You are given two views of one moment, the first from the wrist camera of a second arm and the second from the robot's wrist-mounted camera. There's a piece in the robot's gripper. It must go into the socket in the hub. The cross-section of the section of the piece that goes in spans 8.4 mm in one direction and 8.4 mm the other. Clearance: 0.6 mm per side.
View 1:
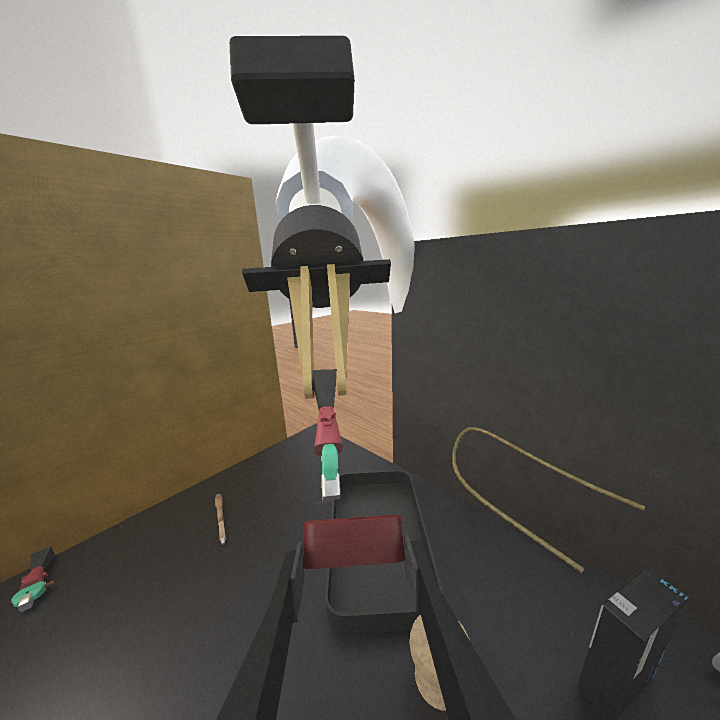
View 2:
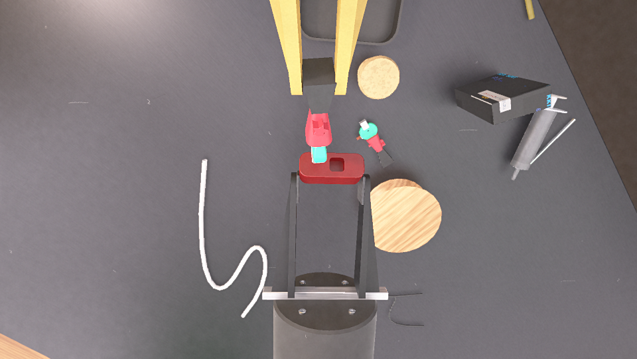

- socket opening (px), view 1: (359, 518)
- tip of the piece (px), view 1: (331, 497)
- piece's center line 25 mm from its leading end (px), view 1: (328, 445)
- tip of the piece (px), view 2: (318, 157)
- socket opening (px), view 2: (336, 164)
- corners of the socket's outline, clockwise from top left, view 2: (329, 157), (344, 157), (344, 171), (329, 171)
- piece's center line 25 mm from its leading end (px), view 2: (318, 132)
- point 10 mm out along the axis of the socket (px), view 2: (338, 158)
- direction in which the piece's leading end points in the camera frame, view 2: [0.00, 0.49, 0.87]
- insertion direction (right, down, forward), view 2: [-0.05, 0.30, 0.95]
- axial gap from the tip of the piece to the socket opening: 8.9 mm
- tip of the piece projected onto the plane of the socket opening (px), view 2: (317, 162)
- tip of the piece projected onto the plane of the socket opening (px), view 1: (331, 520)
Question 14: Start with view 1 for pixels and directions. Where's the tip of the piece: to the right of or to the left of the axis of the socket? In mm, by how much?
12.3 mm left
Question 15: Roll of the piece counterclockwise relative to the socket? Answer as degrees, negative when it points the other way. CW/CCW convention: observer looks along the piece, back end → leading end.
5
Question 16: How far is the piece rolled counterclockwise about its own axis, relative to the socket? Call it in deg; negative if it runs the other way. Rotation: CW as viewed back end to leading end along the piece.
5
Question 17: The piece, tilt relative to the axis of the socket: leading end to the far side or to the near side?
near side
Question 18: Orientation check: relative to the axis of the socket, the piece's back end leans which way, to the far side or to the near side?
far side
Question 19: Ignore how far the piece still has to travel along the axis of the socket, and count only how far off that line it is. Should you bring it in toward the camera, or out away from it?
In toward the camera
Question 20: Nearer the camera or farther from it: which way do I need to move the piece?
Nearer the camera.
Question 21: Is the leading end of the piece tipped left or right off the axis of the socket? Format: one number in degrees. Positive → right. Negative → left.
3
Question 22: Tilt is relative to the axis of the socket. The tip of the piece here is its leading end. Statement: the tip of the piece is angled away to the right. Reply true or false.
true
